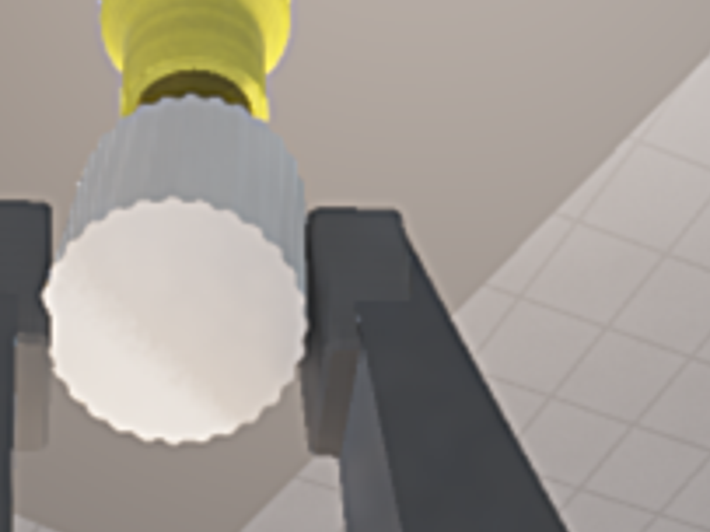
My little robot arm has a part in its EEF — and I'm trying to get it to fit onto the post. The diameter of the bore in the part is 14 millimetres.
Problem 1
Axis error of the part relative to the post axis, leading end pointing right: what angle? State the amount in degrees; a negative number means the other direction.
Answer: 3
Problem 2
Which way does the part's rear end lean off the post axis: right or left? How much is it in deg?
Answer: left, 3 degrees
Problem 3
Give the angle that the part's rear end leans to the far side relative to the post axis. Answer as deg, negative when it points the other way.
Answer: -20
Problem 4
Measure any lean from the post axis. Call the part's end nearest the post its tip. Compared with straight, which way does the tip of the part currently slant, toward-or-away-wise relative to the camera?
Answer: Away from the camera
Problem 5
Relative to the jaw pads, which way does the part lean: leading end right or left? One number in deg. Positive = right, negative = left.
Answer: 7
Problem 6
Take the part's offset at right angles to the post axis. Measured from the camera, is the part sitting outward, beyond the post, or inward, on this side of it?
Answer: Outward
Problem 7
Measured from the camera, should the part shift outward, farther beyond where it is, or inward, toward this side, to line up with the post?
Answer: Inward
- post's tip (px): [193, 117]
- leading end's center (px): [191, 204]
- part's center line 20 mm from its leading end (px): [176, 300]
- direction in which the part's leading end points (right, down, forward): [0.11, -0.35, 0.93]
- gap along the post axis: 10 mm
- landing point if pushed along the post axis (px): [192, 130]
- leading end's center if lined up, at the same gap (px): [192, 191]
